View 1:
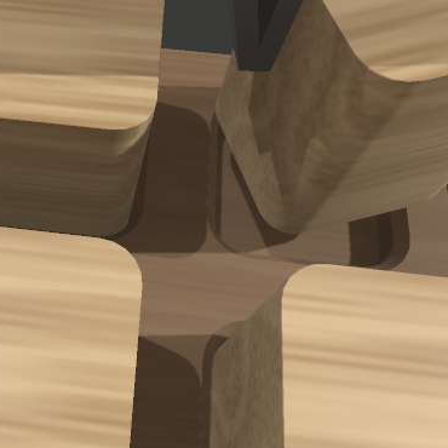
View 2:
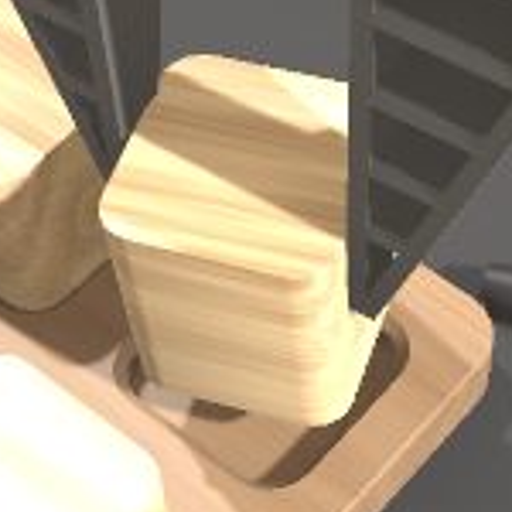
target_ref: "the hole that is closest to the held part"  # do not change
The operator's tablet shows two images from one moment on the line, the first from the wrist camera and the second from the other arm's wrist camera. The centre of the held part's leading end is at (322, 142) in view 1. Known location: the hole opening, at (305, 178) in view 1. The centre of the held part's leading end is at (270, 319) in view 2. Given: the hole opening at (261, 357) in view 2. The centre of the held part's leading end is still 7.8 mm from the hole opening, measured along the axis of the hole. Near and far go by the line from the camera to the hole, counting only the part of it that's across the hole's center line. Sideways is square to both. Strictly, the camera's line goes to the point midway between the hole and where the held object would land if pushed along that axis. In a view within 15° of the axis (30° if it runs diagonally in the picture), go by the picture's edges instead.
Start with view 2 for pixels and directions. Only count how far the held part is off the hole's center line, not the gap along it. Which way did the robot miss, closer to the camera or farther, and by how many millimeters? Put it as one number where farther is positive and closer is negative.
+2.0 mm
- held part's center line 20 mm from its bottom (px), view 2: (259, 240)
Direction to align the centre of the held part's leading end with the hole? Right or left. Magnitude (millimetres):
2.0 mm left
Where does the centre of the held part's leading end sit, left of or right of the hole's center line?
right
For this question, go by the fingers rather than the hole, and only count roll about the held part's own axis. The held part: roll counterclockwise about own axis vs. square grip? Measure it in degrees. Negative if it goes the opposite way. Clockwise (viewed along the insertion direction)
14
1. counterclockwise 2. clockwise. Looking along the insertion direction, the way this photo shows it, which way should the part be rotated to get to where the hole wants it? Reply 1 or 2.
2
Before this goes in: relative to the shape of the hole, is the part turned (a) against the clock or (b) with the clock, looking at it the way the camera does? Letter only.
a
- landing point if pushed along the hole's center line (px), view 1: (305, 166)
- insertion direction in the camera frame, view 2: [0.00, 0.46, 0.89]
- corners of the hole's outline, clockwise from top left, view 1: (220, 100), (386, 117), (402, 266), (217, 245)
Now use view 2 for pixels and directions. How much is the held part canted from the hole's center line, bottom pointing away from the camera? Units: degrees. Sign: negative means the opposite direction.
-2
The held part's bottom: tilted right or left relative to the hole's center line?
right
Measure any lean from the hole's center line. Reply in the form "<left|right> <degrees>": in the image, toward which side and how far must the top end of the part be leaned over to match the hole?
right 2
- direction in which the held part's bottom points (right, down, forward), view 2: [0.04, 0.48, 0.87]
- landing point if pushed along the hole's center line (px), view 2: (273, 345)
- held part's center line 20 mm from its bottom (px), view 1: (373, 63)
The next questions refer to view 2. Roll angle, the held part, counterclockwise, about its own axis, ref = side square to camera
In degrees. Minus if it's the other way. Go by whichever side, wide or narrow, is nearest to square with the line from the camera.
-26
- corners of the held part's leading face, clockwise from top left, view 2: (206, 213), (405, 259), (340, 434), (130, 381)
